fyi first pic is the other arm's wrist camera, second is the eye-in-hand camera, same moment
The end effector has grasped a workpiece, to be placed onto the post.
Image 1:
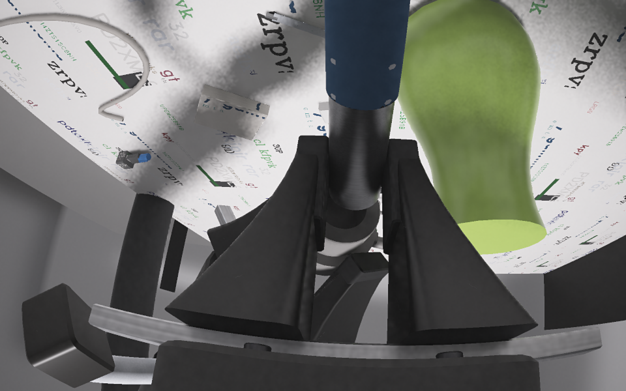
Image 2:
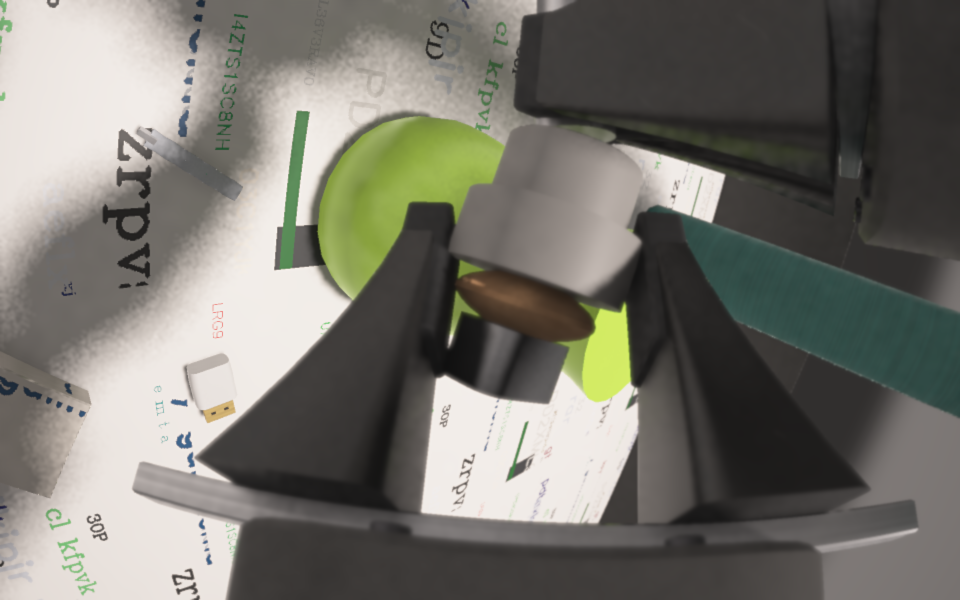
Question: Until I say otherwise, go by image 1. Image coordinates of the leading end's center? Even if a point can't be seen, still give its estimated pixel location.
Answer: (342, 205)
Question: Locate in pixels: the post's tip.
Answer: (354, 189)
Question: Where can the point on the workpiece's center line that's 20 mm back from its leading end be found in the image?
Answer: (328, 227)
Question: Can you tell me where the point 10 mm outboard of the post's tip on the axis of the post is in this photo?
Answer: (352, 208)
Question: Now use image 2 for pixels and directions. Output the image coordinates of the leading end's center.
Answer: (576, 156)
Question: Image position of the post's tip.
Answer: (574, 135)
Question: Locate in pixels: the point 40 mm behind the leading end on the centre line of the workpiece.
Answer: (509, 351)
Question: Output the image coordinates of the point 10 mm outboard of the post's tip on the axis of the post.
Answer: (573, 183)
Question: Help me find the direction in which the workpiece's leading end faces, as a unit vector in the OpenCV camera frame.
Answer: [0.33, -0.94, 0.00]
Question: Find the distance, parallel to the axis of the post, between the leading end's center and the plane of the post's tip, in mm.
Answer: 5 mm
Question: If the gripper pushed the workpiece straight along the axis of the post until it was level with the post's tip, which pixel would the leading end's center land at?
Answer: (576, 130)
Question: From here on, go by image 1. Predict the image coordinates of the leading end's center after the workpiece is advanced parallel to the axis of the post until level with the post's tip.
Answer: (342, 195)
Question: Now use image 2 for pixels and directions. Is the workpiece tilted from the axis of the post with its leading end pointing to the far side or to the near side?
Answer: far side
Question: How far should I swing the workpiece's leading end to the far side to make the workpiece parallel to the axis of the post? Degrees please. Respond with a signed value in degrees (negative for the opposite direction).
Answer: -8
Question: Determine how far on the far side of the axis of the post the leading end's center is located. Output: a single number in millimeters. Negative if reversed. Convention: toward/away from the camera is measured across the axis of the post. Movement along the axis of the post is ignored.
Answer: -5
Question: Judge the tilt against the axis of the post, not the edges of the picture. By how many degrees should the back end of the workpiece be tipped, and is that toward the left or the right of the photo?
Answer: 16°, toward the right.
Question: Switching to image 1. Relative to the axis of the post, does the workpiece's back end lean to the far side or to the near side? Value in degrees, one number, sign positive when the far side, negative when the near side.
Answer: 10
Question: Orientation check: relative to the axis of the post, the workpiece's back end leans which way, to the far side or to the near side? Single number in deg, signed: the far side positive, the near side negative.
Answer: 10
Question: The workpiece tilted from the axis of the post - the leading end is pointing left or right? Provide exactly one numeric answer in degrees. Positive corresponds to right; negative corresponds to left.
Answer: 15
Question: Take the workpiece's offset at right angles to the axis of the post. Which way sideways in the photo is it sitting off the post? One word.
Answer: left
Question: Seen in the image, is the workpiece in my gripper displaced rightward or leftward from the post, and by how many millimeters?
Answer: Leftward, 4 mm
